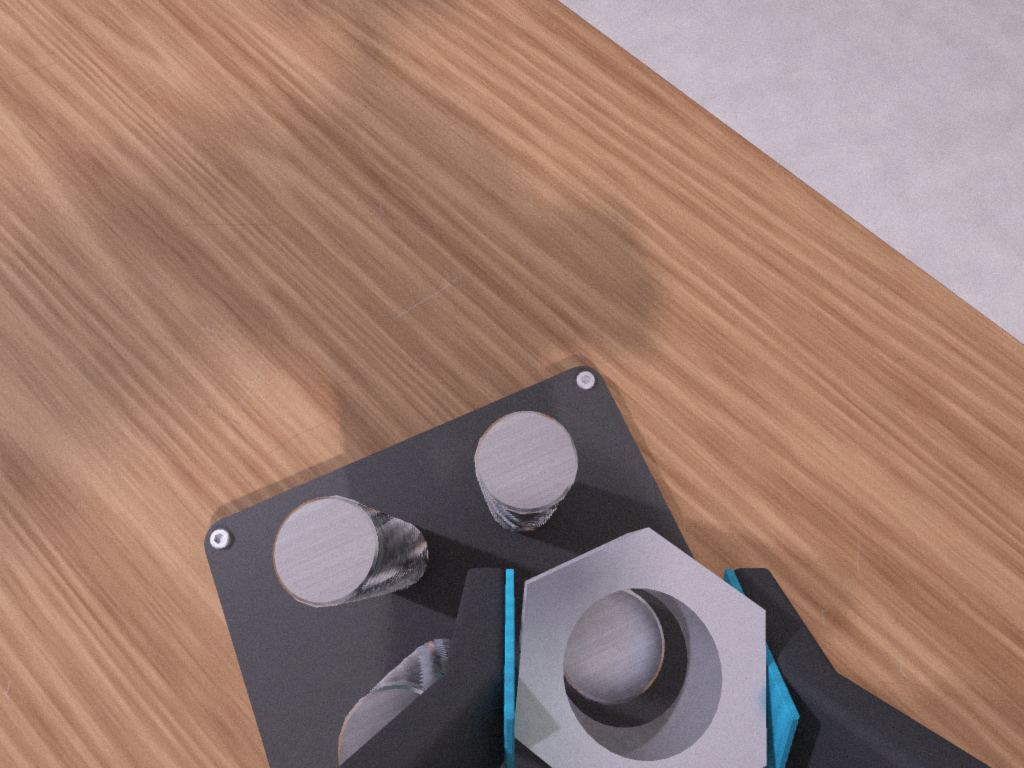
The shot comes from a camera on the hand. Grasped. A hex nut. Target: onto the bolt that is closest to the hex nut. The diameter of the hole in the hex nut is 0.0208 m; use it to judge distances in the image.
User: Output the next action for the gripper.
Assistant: It's lined up and straight, so slide it straight on.
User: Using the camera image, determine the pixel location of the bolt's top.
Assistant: (610, 643)
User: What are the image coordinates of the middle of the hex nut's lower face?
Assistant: (620, 654)
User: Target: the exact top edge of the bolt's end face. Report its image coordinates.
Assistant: (607, 588)
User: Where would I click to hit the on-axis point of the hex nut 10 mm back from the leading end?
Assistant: (632, 663)
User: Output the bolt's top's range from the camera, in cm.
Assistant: 12.0 cm
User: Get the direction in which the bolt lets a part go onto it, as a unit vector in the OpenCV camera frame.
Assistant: [0.00, 0.28, 0.96]
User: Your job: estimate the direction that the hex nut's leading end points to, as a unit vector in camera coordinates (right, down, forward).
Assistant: [0.00, 0.28, 0.96]
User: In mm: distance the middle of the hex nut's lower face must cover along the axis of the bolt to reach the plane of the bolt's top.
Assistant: Can't tell exactly when looking along the axis: about 7 to 20 mm. A side view would settle it.
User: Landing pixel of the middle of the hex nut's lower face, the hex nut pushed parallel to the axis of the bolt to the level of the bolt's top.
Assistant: (610, 645)
